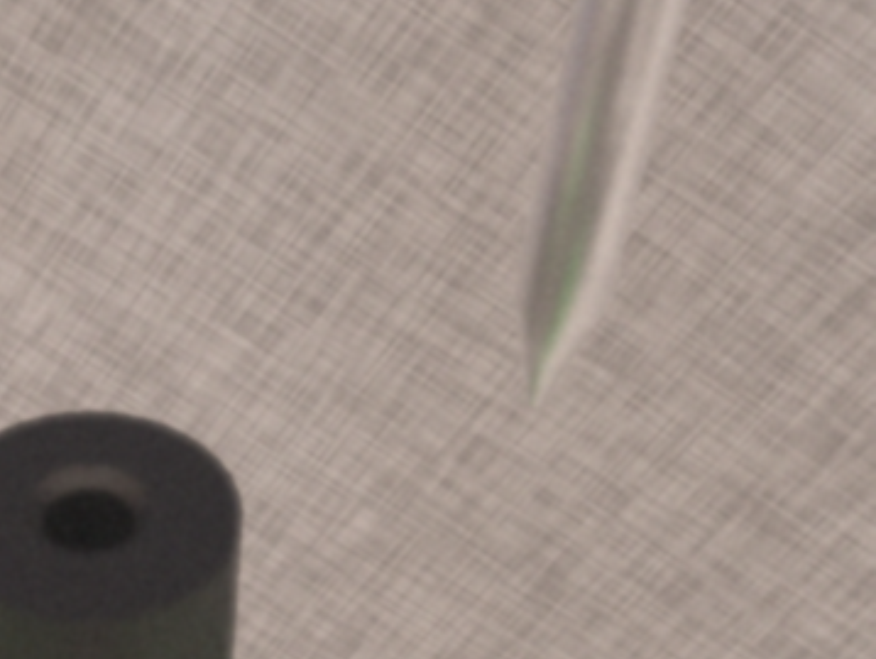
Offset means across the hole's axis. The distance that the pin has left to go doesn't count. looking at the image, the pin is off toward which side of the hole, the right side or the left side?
the right side
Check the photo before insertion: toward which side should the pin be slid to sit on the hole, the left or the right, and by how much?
The left, 28 mm
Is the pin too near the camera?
No
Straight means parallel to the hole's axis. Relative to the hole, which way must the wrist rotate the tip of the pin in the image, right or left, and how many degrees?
Right, 2 degrees
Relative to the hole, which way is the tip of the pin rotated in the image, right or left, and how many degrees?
Left, 2 degrees
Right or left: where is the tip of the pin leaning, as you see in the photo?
left
